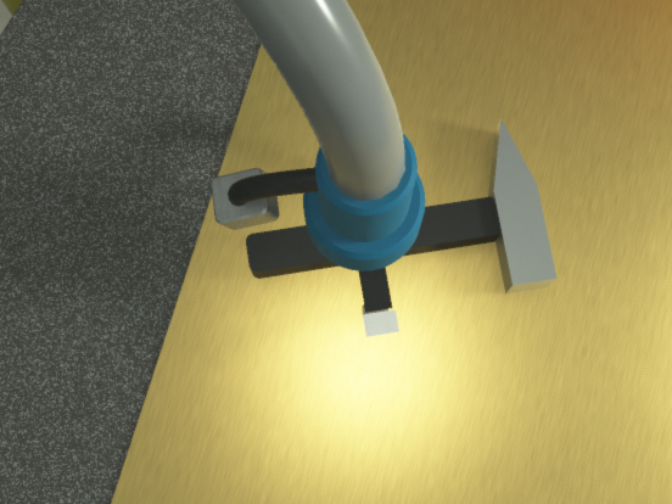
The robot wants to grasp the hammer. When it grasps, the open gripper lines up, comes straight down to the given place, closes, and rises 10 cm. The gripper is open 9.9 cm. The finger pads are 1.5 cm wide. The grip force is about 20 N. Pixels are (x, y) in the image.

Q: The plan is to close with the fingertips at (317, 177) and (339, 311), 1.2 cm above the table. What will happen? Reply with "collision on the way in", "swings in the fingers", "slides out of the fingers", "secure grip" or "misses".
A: swings in the fingers
